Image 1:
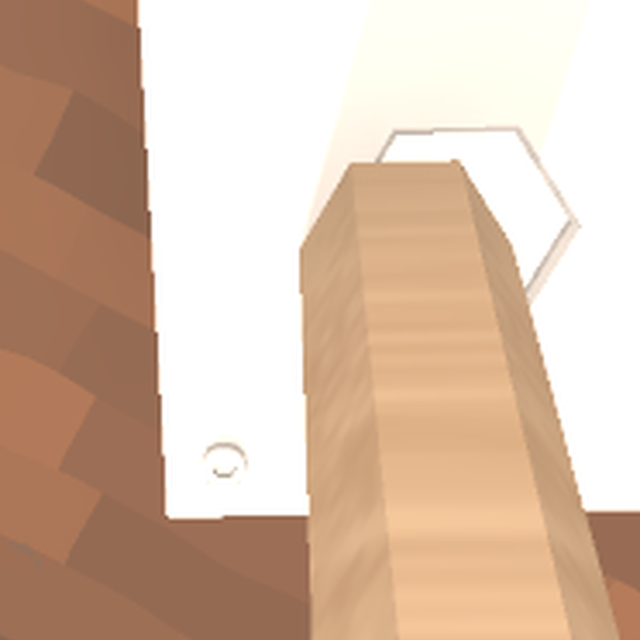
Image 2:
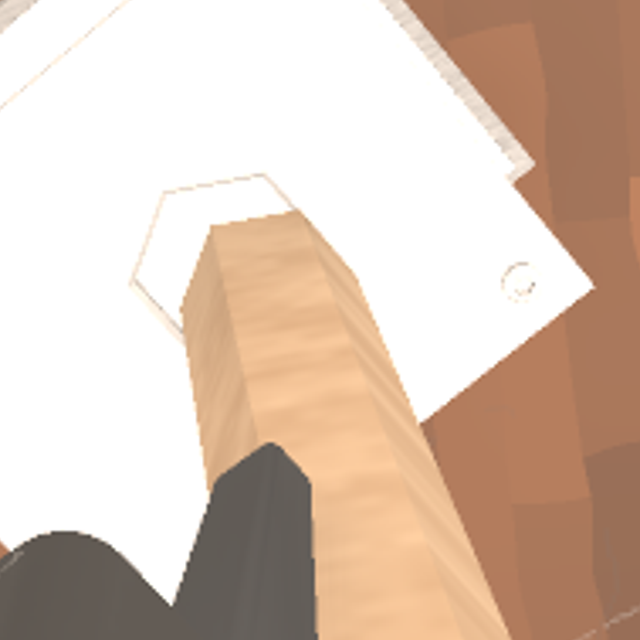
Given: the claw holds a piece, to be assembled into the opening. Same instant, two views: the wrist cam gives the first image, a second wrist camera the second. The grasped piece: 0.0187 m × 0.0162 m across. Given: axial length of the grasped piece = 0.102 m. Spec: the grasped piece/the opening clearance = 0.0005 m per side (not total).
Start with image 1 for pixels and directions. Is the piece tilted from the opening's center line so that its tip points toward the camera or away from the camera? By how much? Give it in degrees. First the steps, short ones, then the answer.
Tip at (405, 247)
50 mm back along its center line: (450, 546)
If it were straight, that would be at (448, 528)
The difference has a component of 18.5 px away from the camera
At about 13.48 px/mm, that's 18.5 / 13.48 = 1.4 mm
Its rear end leans asin(1.4 / 50) = 2° that way, so its tip points toward the camera
Final answer: Toward, 2 degrees
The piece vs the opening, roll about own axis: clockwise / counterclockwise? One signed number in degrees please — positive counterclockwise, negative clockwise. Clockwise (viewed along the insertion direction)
0
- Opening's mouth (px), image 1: (456, 229)
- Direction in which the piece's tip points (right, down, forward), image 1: [0.07, -0.35, 0.93]
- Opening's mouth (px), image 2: (229, 267)
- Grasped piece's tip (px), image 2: (268, 291)
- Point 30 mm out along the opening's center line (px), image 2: (246, 371)
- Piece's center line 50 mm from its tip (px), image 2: (321, 478)
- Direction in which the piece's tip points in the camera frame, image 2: [-0.09, -0.31, 0.94]
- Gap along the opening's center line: 0.4 mm
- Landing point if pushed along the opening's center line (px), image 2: (267, 290)
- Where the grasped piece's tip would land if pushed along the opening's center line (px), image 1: (405, 245)
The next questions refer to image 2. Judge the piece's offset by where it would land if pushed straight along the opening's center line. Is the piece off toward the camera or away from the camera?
away from the camera
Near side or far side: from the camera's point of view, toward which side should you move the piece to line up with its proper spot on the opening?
Near side
